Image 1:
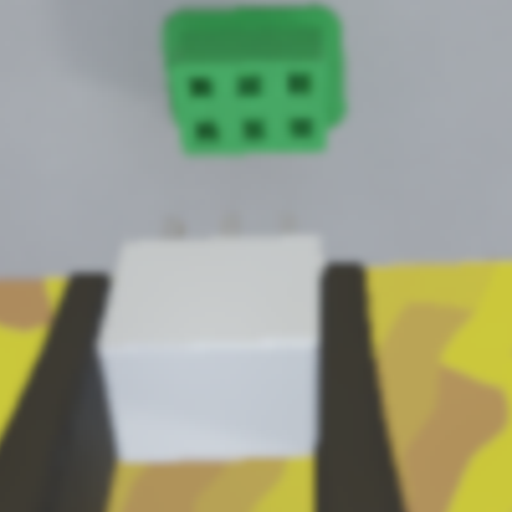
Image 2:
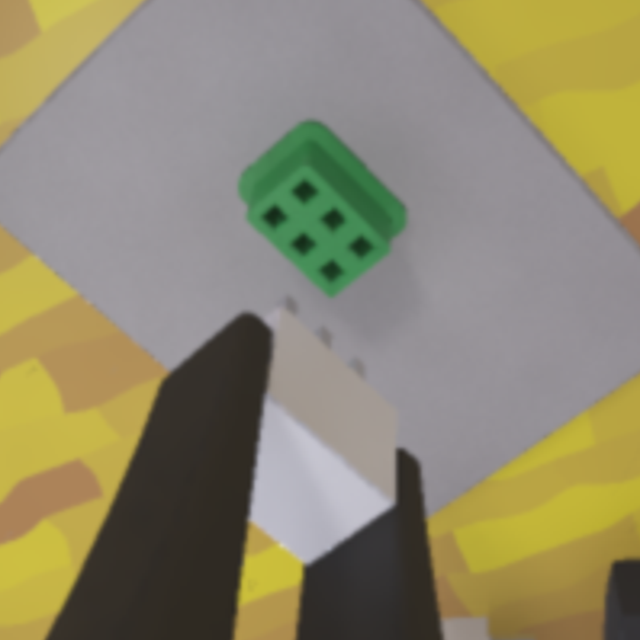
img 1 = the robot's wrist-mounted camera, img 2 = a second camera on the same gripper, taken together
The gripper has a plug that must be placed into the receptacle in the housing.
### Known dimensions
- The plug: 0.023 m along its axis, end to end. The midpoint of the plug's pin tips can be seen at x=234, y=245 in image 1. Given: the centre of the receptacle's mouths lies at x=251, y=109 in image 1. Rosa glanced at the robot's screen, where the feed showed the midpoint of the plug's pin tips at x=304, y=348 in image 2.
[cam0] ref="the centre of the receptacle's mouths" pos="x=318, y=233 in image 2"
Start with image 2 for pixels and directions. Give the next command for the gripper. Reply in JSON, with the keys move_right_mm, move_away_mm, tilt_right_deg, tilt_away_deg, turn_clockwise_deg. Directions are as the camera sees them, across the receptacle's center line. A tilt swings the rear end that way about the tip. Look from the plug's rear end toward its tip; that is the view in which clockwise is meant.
{"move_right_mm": -0.1, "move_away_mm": 0.0, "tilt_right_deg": 0, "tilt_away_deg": 0, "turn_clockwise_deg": 0}
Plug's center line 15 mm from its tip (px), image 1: x=222, y=342
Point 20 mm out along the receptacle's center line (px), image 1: x=239, y=206
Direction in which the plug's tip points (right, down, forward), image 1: [-0.04, -0.59, 0.80]
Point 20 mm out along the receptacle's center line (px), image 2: x=308, y=314
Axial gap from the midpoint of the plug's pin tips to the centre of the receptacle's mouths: 26.9 mm
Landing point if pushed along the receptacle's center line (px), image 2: x=318, y=233
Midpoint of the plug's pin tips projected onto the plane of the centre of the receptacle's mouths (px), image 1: x=250, y=109
